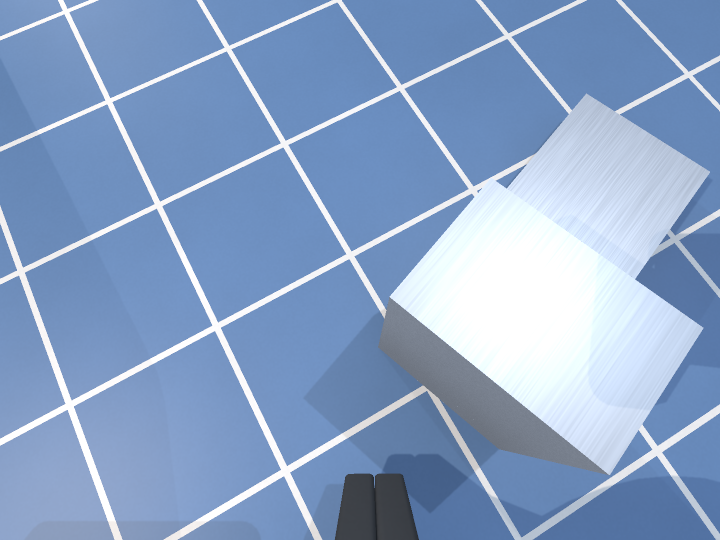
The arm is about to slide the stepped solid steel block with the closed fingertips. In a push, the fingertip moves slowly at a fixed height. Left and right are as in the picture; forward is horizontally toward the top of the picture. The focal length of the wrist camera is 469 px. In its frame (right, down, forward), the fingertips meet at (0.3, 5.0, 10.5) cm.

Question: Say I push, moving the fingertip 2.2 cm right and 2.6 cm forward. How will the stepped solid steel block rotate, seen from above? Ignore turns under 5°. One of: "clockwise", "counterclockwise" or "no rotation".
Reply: no rotation

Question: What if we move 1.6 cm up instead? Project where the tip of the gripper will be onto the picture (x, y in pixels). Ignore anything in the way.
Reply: (376, 504)

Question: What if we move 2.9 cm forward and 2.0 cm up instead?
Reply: (375, 350)
